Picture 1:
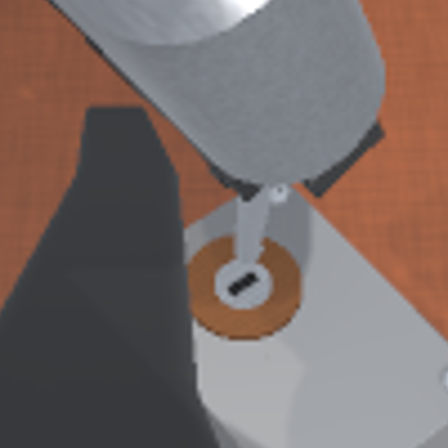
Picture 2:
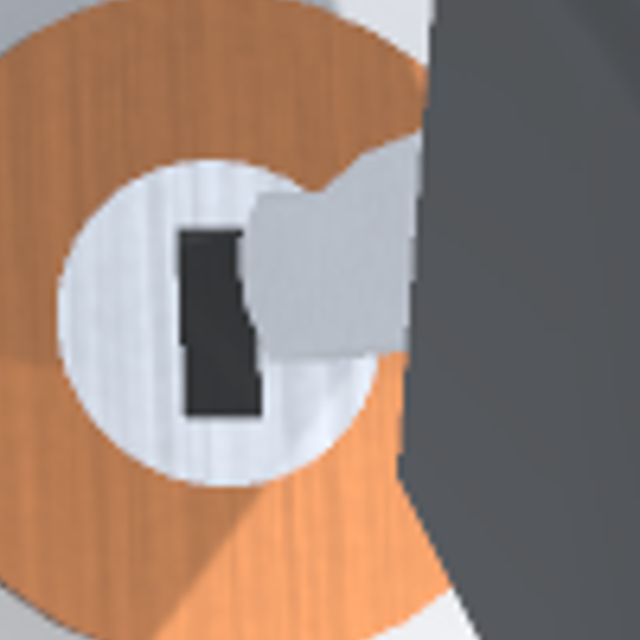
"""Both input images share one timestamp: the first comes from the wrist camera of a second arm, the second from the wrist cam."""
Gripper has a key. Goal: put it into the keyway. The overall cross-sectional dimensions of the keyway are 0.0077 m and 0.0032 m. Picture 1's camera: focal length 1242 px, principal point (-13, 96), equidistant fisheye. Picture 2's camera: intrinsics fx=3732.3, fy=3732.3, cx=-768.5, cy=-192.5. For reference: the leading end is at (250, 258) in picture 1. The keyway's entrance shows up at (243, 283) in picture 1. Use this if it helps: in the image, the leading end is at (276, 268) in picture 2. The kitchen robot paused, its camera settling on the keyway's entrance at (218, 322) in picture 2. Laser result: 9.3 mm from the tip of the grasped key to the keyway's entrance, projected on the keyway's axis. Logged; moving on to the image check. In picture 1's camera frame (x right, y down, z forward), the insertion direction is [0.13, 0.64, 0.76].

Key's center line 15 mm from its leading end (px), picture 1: (253, 219)
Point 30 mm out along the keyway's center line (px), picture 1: (248, 208)
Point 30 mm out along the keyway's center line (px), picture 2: (456, 279)
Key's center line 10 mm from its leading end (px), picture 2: (353, 251)
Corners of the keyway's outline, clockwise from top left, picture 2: (175, 227), (253, 227), (262, 417), (183, 417)
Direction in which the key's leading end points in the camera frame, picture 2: [0.00, 0.18, 0.98]
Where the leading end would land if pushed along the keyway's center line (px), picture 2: (213, 281)
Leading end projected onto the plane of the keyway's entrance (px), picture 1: (248, 279)
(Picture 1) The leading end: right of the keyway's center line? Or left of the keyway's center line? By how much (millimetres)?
1.1 mm right
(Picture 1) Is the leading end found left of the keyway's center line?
No
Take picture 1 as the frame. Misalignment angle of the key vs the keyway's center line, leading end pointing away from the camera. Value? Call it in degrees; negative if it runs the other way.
0.0
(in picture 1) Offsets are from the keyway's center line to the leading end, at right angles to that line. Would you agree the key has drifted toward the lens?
No
